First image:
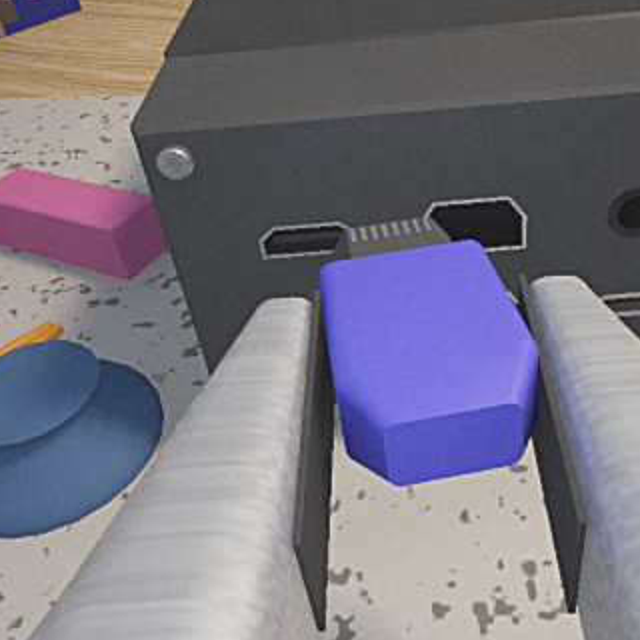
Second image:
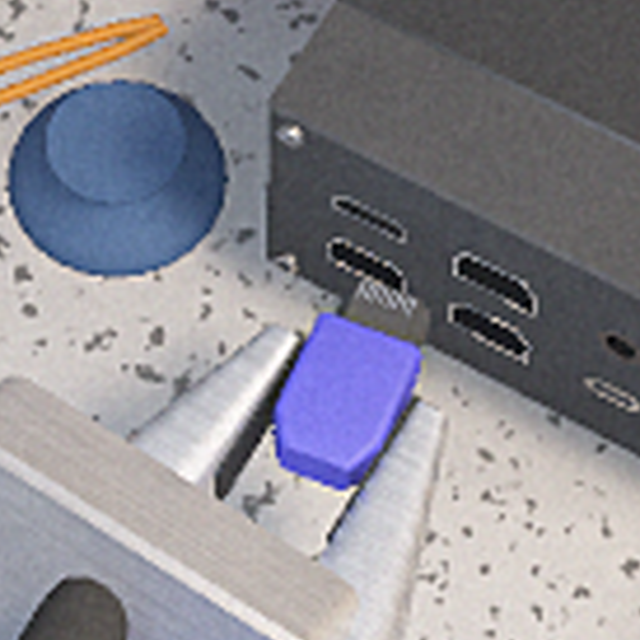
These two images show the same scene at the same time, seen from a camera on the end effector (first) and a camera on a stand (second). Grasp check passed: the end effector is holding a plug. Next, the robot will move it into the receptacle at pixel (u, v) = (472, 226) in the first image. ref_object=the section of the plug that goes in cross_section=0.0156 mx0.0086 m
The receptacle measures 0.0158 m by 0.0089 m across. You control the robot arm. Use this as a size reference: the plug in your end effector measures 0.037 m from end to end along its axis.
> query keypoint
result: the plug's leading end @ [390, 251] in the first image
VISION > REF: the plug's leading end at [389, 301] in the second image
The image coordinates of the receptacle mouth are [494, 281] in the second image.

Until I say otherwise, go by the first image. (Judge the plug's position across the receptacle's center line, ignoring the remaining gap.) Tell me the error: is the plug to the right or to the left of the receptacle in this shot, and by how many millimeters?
To the left, 11.8 millimeters

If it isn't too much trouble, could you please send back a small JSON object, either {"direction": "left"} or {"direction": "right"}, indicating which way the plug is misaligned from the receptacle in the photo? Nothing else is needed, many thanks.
{"direction": "left"}

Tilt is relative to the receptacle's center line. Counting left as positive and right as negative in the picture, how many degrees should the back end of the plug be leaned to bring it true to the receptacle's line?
8.7°

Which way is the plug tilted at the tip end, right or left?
Left

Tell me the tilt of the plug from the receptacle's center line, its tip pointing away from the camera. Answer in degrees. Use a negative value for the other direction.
6.5

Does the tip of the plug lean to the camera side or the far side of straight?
It leans to the far side, by 6.5°.

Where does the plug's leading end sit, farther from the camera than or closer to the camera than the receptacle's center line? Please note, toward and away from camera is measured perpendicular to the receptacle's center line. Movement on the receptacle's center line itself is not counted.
Closer

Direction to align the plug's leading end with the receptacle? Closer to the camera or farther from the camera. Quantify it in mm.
Farther, 9.7 mm
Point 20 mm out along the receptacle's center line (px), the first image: [487, 310]
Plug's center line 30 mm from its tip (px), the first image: [438, 396]
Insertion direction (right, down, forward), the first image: [-0.03, -0.61, 0.80]
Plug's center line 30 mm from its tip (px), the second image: [328, 436]
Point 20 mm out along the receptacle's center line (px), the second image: [440, 368]
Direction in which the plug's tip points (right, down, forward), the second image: [0.38, -0.67, 0.64]
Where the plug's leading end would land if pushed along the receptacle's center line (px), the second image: [436, 226]
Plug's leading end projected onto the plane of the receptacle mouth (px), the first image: [388, 182]

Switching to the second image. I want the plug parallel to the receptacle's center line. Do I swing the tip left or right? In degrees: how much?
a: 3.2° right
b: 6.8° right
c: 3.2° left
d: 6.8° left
b
